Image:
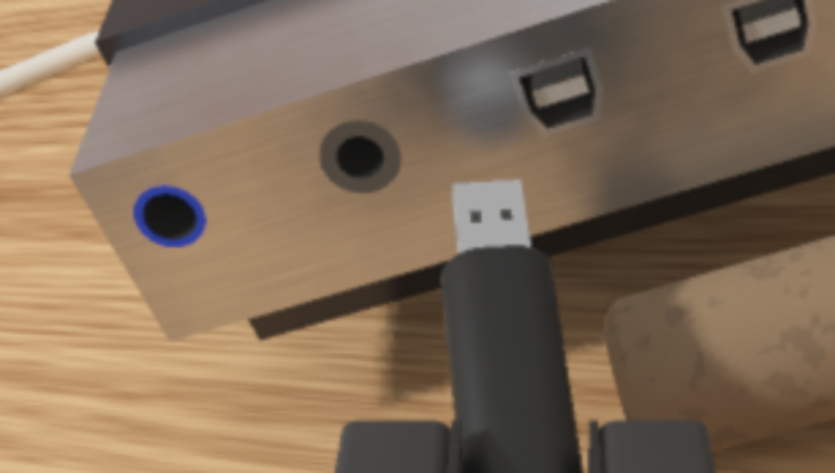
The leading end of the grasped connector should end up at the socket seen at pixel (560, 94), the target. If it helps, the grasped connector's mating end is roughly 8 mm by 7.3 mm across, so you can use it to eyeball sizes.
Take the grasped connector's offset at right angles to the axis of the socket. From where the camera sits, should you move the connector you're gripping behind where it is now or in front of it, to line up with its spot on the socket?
In front
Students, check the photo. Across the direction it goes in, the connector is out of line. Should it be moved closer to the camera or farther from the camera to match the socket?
Closer
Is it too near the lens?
No
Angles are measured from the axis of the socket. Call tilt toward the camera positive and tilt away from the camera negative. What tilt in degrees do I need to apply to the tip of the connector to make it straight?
-15°
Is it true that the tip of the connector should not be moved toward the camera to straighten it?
Yes
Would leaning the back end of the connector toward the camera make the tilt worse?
No
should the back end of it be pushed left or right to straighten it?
left
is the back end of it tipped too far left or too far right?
right
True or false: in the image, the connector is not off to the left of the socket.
False
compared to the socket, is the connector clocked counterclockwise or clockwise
clockwise
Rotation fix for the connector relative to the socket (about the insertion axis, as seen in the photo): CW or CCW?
CCW
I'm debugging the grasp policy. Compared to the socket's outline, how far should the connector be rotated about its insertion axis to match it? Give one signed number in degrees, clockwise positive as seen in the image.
-18°
